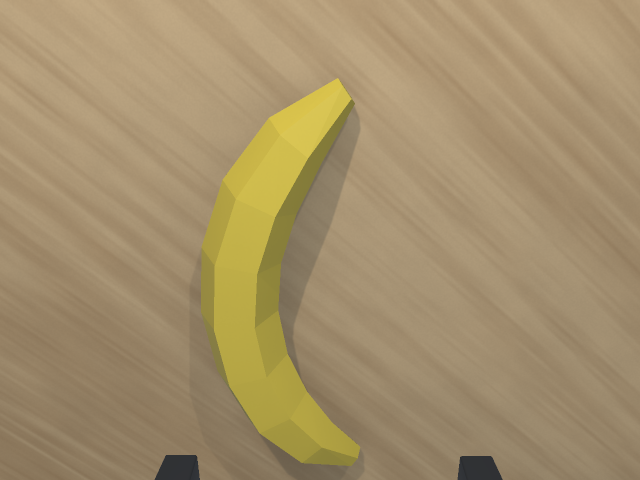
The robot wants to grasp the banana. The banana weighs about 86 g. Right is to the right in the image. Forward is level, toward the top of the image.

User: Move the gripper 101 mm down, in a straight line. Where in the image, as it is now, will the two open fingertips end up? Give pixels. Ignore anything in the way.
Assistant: [253, 285] and [402, 285]

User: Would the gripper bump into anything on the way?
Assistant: Yes

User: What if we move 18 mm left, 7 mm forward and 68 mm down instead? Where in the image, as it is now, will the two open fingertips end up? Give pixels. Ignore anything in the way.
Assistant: [188, 308] and [363, 308]

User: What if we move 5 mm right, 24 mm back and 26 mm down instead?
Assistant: [241, 472] and [447, 473]
